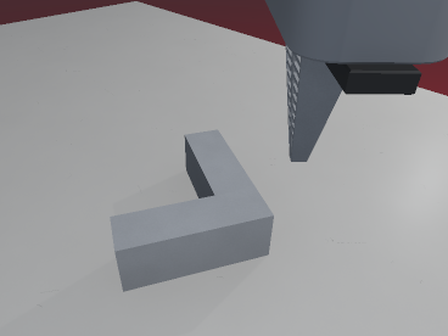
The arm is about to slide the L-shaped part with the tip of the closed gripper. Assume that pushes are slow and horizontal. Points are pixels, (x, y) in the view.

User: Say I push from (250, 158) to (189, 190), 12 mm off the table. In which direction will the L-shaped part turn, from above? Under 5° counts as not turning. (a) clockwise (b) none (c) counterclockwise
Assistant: c
